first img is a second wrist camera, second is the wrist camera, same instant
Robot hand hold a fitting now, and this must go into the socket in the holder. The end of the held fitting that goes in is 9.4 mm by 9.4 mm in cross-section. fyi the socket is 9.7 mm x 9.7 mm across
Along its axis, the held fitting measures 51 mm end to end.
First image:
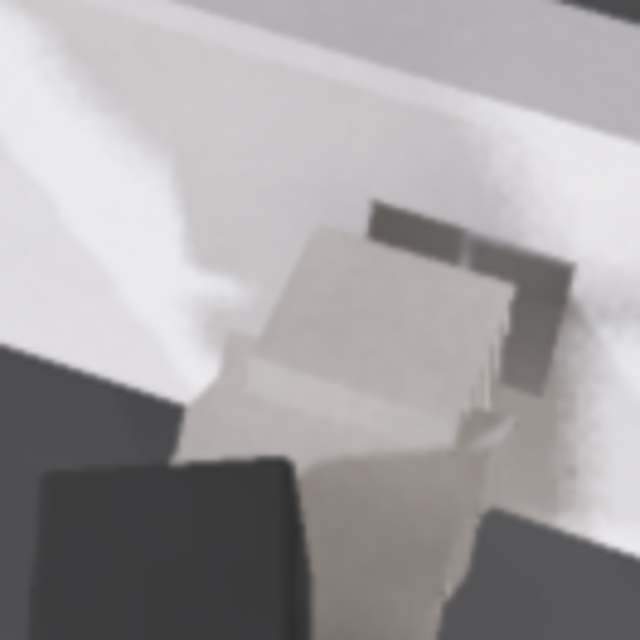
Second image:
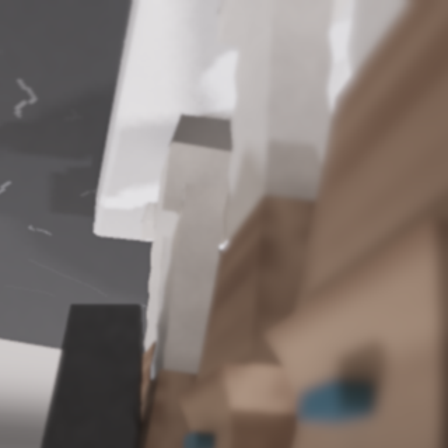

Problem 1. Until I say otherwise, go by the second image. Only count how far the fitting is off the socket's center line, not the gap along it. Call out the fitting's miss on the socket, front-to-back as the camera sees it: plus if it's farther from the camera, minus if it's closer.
+1.6 mm
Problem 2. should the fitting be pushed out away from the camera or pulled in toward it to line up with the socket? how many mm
pulled in toward the camera, 1.6 mm
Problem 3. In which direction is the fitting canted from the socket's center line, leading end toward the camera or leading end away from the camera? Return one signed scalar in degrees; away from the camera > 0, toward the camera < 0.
+0.3
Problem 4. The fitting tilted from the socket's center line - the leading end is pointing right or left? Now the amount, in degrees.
right, 3.2 deg
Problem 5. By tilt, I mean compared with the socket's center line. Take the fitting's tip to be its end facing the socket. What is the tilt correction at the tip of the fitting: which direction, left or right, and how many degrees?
Left, 3.2°
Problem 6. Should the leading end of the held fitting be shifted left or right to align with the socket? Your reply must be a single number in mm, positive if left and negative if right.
-1.1
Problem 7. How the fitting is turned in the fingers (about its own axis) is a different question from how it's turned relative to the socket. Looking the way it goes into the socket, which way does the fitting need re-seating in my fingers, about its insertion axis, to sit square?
Counterclockwise
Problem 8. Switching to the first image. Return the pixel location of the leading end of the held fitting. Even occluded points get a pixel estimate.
(405, 323)
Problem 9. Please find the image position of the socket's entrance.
(459, 301)
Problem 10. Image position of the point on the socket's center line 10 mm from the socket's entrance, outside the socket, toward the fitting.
(390, 461)
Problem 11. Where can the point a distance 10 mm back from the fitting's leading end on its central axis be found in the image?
(333, 479)
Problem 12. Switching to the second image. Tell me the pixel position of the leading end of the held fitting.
(202, 162)
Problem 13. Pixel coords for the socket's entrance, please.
(212, 135)
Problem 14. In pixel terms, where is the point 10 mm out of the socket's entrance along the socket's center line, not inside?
(208, 211)
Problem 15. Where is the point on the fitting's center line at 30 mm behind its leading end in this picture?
(174, 397)
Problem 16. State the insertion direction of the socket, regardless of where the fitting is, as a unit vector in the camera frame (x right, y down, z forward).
[0.06, -0.98, 0.20]
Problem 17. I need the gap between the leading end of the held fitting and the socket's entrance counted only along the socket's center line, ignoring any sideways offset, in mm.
3.0 mm
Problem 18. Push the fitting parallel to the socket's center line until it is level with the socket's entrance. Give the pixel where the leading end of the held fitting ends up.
(203, 140)
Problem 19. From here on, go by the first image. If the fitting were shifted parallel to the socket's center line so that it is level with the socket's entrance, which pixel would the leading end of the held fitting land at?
(425, 278)
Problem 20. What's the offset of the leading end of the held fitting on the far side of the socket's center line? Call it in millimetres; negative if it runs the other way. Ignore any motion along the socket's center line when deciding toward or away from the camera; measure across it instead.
-0.6
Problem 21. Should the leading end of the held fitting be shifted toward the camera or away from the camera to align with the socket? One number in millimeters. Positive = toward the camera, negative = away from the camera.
-0.6
